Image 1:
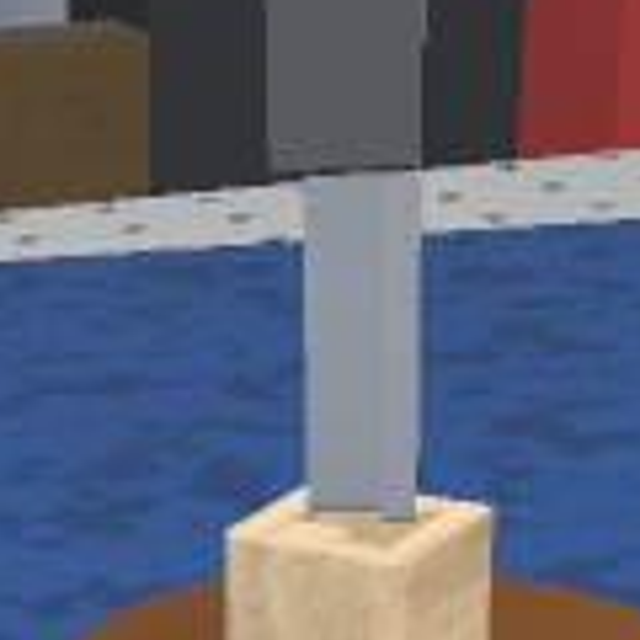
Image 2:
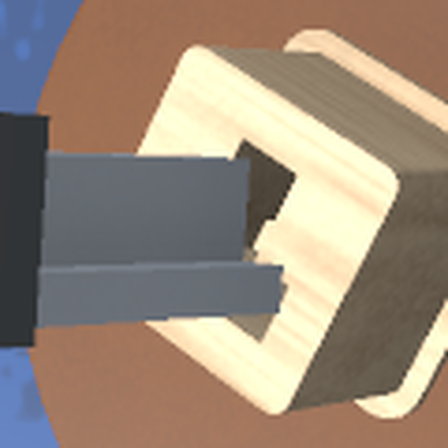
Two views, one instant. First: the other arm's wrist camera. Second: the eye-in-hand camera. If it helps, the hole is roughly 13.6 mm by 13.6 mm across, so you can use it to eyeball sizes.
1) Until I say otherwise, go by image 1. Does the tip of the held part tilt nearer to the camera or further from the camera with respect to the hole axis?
Further
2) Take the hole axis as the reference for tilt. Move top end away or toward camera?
away
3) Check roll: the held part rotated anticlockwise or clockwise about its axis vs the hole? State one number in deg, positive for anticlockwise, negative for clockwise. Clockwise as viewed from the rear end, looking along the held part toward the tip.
26.2
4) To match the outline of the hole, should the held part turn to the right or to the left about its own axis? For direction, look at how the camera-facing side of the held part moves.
Left
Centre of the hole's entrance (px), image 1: x=359, y=521
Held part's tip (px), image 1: x=361, y=505
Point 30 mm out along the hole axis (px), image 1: x=366, y=256
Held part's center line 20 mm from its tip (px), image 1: x=362, y=332
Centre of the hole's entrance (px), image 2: x=234, y=228
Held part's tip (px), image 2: x=225, y=231
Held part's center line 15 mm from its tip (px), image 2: x=111, y=233
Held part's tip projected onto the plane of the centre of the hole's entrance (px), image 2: x=237, y=230
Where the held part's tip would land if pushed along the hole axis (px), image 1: x=361, y=520
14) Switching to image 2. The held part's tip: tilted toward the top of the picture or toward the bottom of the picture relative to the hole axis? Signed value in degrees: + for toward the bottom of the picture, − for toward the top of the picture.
1.5
